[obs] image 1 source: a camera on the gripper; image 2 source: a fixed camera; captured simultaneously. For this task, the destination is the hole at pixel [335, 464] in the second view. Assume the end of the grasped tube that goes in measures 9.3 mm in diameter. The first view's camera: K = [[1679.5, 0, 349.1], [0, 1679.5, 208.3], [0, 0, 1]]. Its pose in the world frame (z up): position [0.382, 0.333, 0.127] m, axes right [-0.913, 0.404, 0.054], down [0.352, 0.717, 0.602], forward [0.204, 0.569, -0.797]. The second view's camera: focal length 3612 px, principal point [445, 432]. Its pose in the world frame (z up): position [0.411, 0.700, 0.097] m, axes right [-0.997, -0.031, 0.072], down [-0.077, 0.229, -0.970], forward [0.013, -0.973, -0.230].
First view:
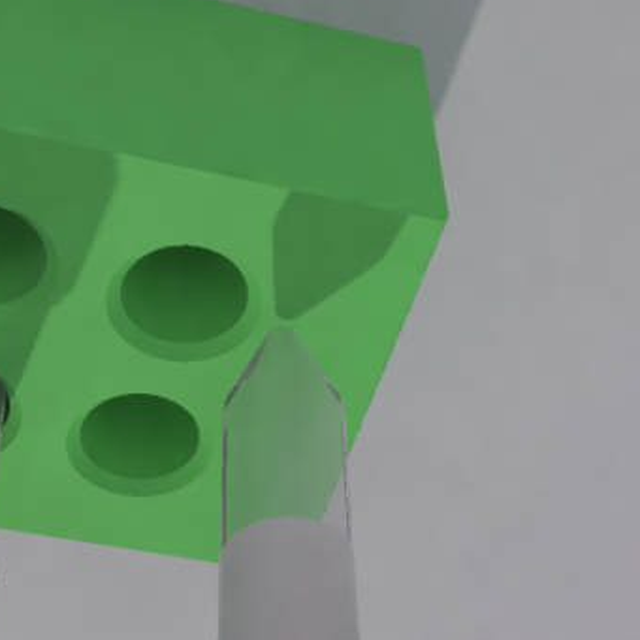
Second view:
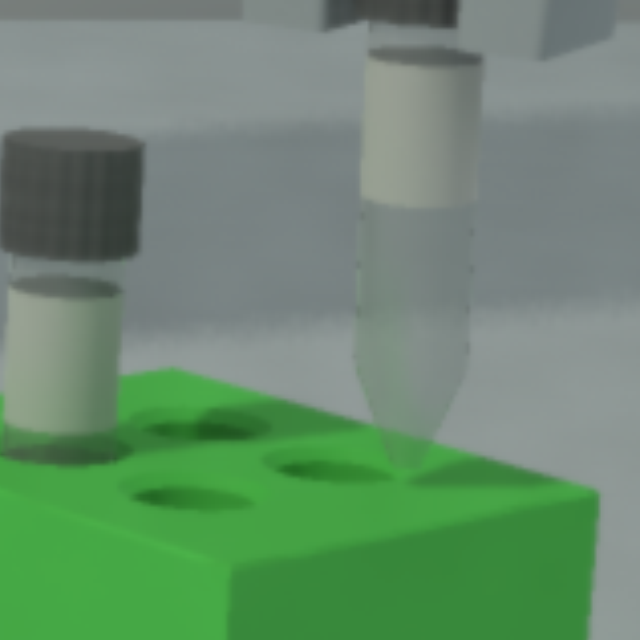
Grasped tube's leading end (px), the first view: [281, 336]
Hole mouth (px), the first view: [184, 304]
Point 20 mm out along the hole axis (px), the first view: [177, 489]
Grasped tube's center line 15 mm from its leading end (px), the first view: [284, 480]
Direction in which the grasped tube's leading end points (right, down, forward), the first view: [-0.05, -0.64, 0.77]
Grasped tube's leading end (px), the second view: [405, 465]
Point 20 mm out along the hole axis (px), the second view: [351, 225]
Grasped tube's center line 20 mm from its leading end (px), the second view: [417, 224]
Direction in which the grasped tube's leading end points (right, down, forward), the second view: [-0.05, 0.96, 0.27]
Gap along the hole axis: 2 mm
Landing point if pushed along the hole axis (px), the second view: [404, 485]
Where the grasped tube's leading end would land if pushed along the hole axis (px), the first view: [281, 323]

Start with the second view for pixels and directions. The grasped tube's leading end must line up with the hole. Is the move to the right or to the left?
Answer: Left

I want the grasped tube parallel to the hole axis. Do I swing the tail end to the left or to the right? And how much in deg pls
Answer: 1.4° right

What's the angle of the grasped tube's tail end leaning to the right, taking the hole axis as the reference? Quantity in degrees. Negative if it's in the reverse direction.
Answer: -1.4

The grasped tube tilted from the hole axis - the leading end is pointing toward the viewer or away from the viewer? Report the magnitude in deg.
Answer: 2.1° away

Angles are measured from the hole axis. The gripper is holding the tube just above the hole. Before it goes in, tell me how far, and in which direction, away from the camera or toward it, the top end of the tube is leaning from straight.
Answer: 2.1 degrees, toward the camera

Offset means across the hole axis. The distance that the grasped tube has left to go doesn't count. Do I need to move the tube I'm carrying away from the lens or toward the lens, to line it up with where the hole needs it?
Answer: I need to move it away from the lens.
